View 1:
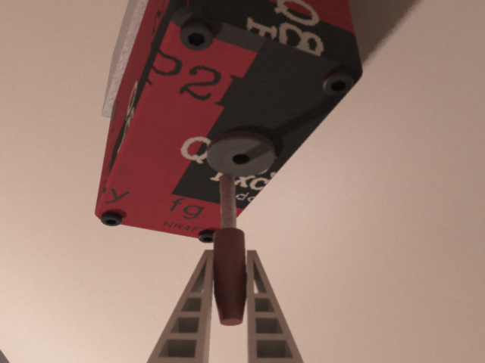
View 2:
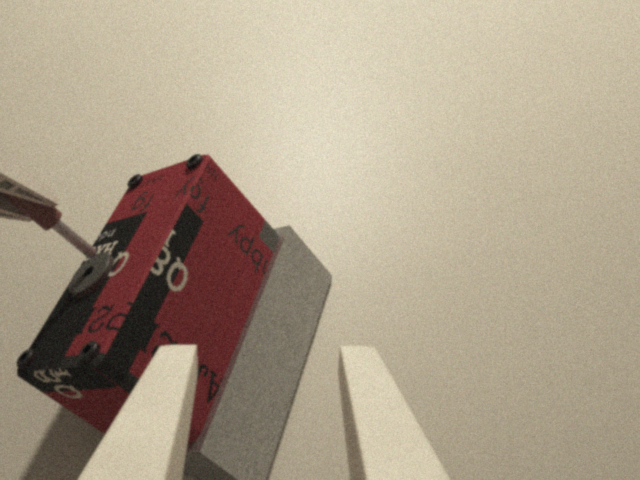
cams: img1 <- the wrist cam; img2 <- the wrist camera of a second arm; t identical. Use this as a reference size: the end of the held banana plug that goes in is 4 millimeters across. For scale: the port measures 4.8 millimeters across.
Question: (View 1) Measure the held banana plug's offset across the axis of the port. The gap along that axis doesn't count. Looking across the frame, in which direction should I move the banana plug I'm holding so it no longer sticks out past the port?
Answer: To the right.

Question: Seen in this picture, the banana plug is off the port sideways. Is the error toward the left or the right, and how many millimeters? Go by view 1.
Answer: Toward the left, 4 mm

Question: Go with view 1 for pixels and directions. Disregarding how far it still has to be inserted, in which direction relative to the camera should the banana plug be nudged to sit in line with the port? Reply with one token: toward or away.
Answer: toward

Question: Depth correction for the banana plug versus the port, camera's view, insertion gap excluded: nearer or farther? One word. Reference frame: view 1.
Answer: nearer
